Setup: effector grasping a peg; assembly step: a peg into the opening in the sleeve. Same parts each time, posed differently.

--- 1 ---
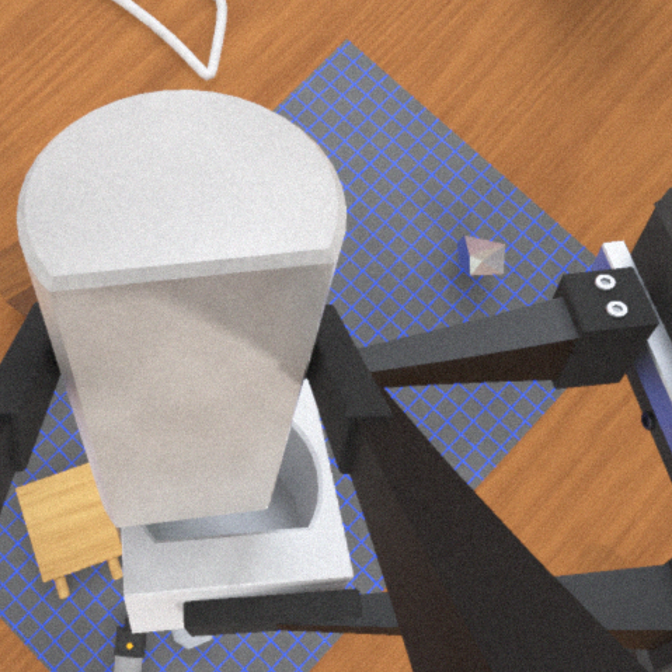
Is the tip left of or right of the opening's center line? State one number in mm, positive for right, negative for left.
-9
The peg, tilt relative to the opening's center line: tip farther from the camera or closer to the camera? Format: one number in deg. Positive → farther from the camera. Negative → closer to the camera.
3
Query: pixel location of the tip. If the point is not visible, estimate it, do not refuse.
(185, 470)
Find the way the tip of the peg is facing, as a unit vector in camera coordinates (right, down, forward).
[0.00, 0.53, 0.85]
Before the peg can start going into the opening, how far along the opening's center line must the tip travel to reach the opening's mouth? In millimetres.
7 mm

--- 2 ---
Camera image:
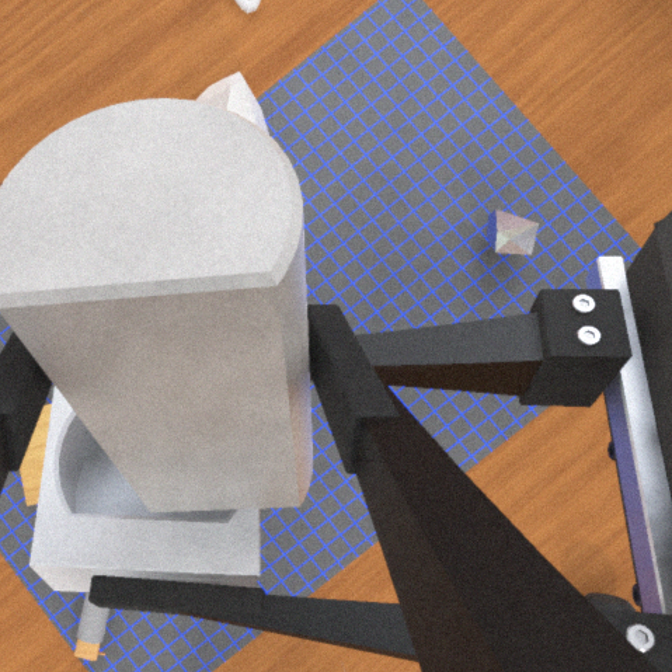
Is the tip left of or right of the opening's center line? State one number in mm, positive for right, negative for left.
16
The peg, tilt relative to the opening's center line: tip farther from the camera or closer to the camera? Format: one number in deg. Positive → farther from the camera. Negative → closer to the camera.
-1
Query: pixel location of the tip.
(224, 461)
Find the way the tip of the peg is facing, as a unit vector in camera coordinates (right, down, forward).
[0.16, 0.48, 0.86]
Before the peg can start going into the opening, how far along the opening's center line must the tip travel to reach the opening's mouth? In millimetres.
3 mm

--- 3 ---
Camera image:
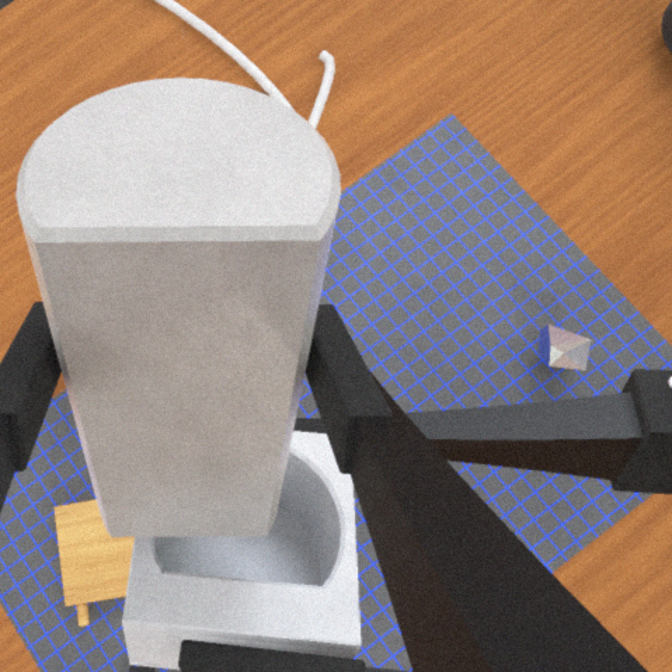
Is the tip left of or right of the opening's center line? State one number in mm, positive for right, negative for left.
-13
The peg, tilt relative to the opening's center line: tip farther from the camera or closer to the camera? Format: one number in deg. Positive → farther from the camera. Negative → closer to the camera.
1
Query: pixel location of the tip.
(188, 489)
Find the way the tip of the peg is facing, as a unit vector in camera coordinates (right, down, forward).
[0.01, 0.61, 0.79]
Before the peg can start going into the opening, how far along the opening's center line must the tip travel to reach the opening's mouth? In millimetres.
10 mm

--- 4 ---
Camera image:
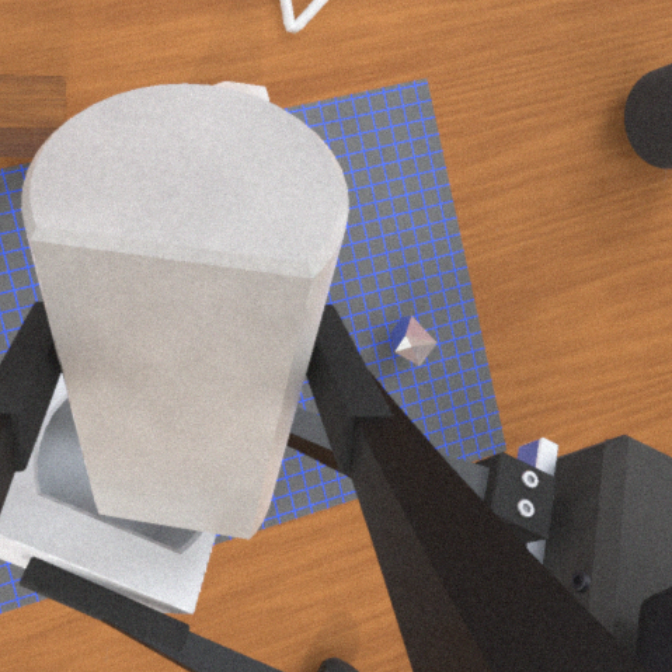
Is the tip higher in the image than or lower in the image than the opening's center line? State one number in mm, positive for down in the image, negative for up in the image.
7
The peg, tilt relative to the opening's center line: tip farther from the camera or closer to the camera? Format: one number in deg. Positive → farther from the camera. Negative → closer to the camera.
16
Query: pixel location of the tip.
(182, 479)
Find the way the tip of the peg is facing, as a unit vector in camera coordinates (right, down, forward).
[-0.01, 0.57, 0.82]
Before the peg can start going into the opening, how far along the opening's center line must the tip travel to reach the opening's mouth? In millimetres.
9 mm

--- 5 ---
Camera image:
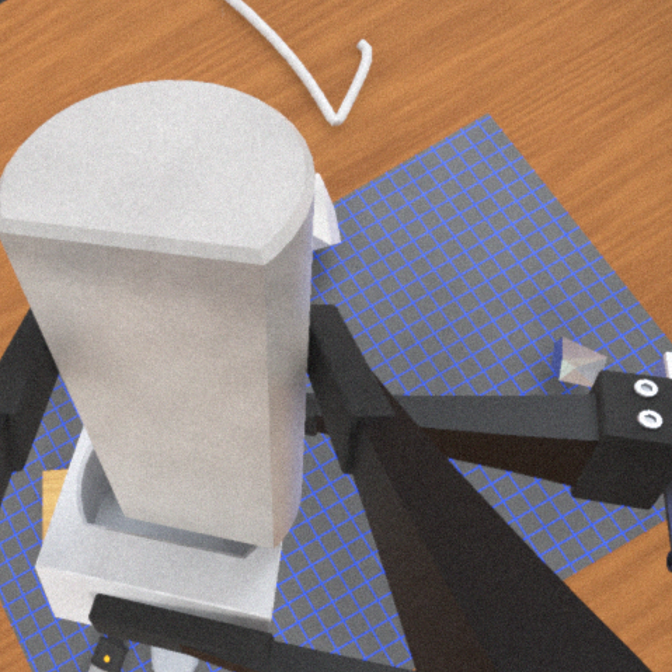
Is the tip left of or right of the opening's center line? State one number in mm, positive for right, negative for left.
7
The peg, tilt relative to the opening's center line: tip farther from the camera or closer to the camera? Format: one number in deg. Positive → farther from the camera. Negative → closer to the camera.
2
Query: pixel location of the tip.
(210, 485)
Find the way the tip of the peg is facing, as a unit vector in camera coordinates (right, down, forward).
[0.10, 0.59, 0.80]
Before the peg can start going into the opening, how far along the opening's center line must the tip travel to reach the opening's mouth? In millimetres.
3 mm

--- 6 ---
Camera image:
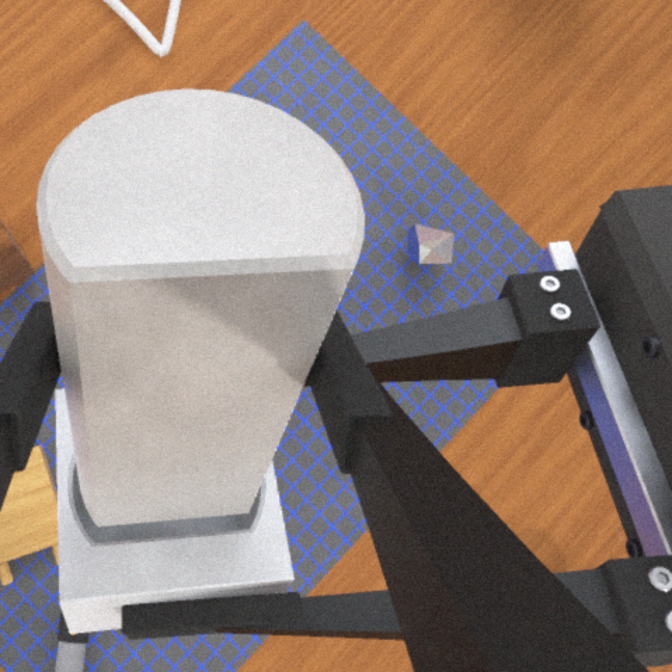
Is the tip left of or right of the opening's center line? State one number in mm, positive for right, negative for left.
0
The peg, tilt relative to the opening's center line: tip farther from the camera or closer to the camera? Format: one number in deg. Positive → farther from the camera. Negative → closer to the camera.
0
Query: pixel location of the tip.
(168, 472)
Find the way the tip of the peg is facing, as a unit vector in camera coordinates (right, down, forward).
[-0.07, 0.53, 0.84]
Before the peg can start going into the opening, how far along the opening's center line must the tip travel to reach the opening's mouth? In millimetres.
3 mm

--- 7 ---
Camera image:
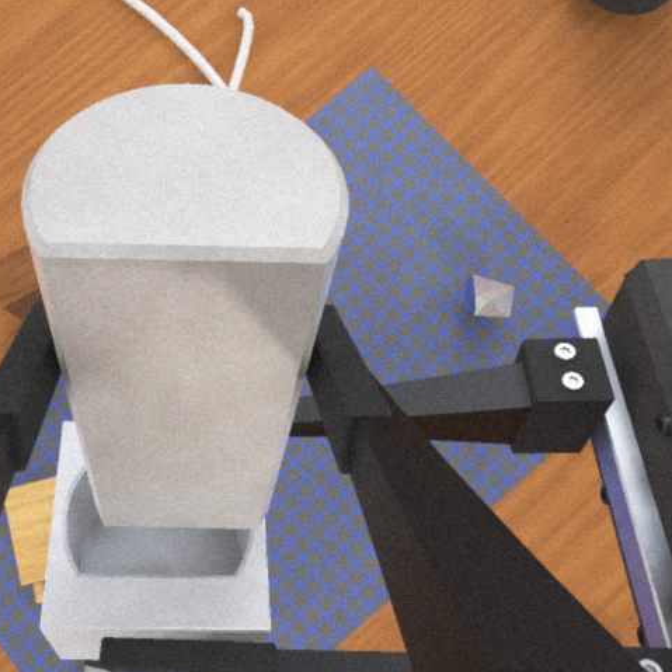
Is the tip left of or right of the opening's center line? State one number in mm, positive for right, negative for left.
6
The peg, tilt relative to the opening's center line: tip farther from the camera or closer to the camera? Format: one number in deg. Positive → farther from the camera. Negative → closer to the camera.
0
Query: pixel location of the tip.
(182, 479)
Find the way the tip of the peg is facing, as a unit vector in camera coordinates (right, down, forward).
[-0.01, 0.57, 0.82]
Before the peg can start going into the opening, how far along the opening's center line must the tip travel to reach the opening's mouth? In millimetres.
13 mm

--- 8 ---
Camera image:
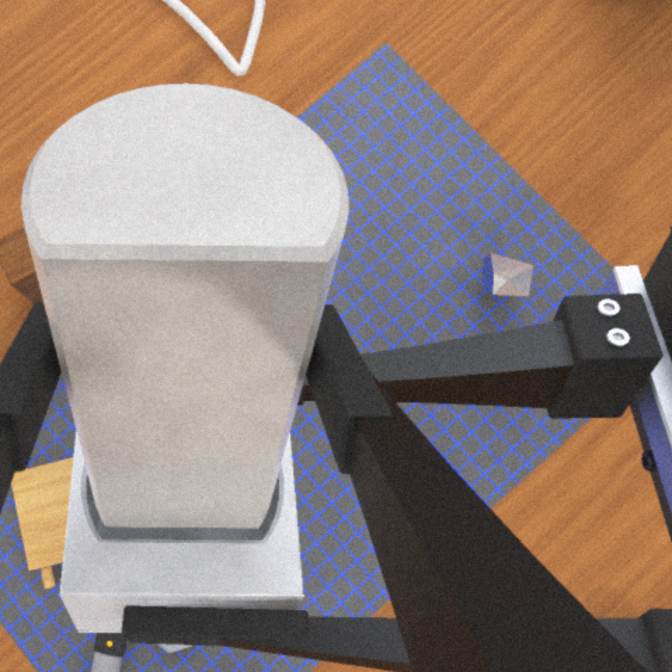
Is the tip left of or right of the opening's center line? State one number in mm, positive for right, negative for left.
0
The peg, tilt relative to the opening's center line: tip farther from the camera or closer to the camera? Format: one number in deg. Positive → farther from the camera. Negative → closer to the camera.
0
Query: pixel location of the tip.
(182, 479)
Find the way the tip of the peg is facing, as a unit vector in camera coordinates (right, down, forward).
[-0.01, 0.57, 0.82]
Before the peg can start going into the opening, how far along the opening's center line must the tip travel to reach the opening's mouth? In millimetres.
0 mm
